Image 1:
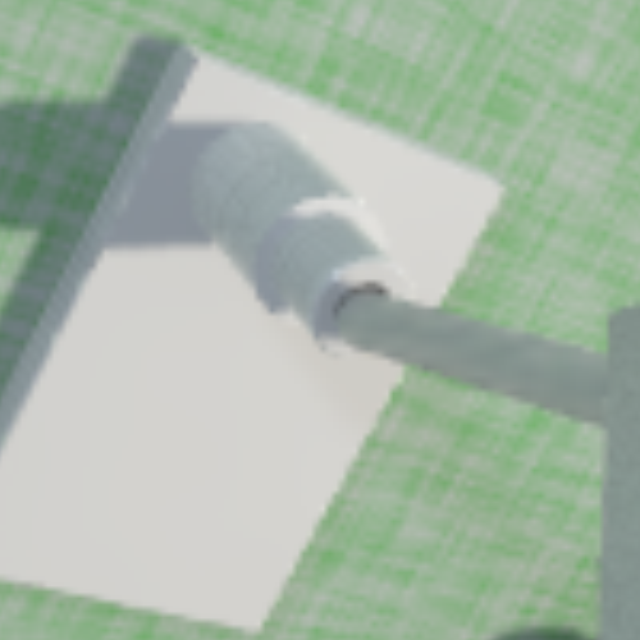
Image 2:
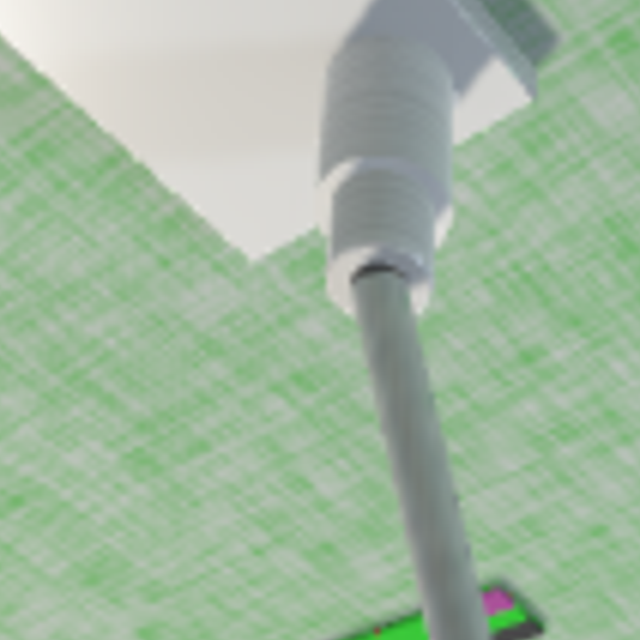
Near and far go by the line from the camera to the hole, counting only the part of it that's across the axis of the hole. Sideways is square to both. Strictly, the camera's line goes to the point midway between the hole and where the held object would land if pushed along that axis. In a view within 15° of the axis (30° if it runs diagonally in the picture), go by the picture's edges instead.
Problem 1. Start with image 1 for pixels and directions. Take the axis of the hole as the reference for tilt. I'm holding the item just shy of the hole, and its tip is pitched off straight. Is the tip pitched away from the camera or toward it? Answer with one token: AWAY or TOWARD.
AWAY

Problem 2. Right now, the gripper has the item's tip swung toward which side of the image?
Left

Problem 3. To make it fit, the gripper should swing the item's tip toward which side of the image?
Right

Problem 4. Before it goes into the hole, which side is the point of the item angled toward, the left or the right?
It's angled toward the left.
